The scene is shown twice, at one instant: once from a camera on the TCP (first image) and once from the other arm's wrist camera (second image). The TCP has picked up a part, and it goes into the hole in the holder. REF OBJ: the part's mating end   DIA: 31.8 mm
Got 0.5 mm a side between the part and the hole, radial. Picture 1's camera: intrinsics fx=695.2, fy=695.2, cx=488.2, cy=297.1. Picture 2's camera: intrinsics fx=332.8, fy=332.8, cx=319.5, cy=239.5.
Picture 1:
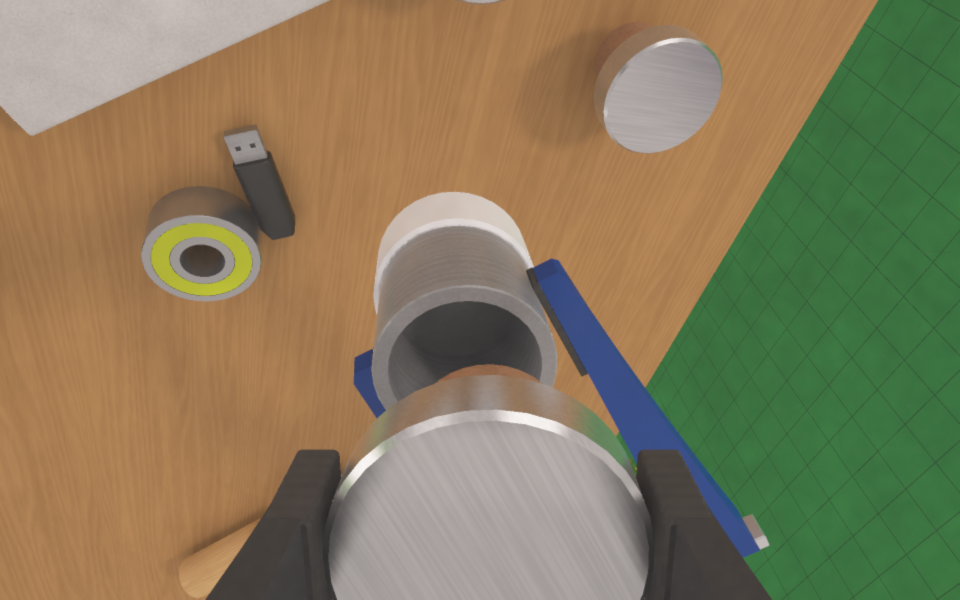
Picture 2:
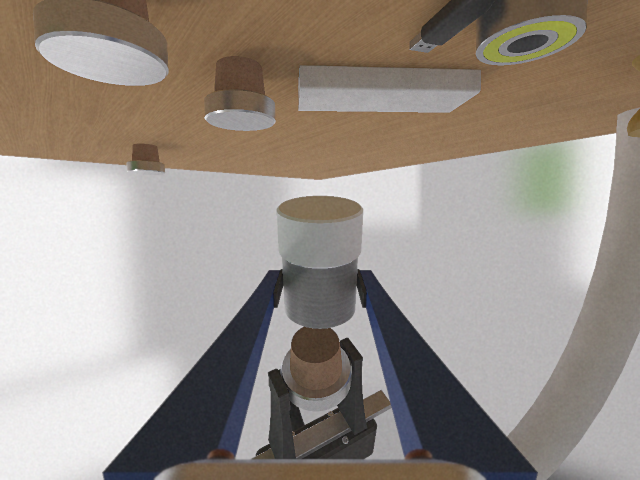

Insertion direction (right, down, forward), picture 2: [0.00, -0.92, -0.39]
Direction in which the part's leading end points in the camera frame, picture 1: [0.00, -0.30, 0.96]
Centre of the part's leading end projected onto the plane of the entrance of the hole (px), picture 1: (477, 366)
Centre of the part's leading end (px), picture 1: (488, 437)
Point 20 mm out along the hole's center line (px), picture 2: (319, 335)
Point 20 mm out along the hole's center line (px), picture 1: (472, 427)
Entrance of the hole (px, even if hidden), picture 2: (319, 306)
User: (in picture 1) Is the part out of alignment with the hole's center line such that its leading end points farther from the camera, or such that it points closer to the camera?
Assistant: Farther
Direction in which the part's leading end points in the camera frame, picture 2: [-0.01, -0.84, -0.55]
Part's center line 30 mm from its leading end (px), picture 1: (488, 542)
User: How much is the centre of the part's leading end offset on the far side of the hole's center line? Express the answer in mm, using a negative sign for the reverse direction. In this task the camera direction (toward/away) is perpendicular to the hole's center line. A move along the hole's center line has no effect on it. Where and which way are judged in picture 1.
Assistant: -0.5
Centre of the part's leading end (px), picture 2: (315, 342)
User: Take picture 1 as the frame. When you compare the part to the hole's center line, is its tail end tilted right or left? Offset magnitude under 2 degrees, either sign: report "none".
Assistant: Left
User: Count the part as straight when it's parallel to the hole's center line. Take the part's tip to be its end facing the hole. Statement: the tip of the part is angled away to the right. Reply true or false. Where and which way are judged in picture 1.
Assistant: true
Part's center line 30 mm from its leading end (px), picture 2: (316, 374)
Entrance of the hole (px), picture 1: (465, 370)
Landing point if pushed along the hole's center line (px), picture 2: (315, 307)
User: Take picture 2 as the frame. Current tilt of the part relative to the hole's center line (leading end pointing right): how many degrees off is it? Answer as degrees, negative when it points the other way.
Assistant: -0.8
